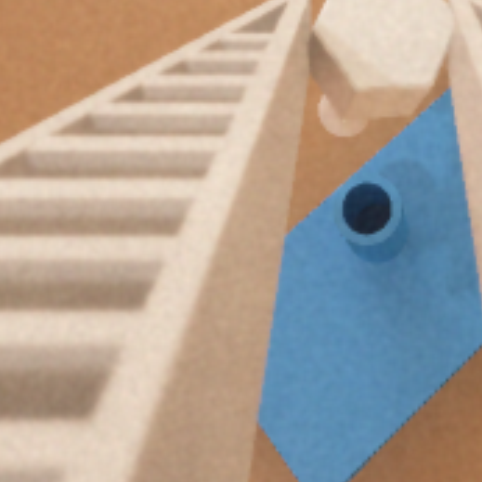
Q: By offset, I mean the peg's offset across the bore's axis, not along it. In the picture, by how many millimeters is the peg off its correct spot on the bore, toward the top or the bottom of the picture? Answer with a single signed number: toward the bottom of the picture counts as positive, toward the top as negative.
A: -10.6 mm
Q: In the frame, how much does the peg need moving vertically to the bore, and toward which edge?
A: 10.6 mm, toward the bottom edge
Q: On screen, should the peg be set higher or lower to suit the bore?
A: lower
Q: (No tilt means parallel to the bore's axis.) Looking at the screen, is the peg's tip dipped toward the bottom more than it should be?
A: No
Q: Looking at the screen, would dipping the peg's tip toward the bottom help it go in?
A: Yes
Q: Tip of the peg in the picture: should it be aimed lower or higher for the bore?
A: lower
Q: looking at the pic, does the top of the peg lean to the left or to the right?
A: right
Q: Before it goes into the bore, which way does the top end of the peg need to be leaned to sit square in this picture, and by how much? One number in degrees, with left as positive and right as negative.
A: 13°
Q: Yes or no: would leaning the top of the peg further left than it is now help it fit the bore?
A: yes
